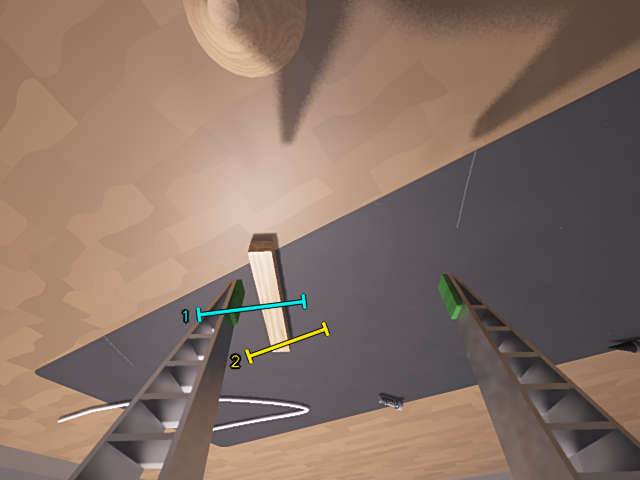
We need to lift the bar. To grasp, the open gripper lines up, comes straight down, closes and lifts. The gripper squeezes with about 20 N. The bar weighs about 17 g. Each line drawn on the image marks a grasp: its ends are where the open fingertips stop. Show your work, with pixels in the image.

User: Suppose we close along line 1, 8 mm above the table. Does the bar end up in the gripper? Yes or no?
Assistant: Open fingertips: [198, 314] and [303, 301]
Way in: clear.
The fingers overlap it by 4 mm from their tips.
Width at the pads: 16 mm
Once gripped, the pads press on it head-on.
Weight: about 17 g
Center of mass: [272, 304], 1 mm horizontally from the middle of where it's gripped
The pads can hold that.
Answer: Yes
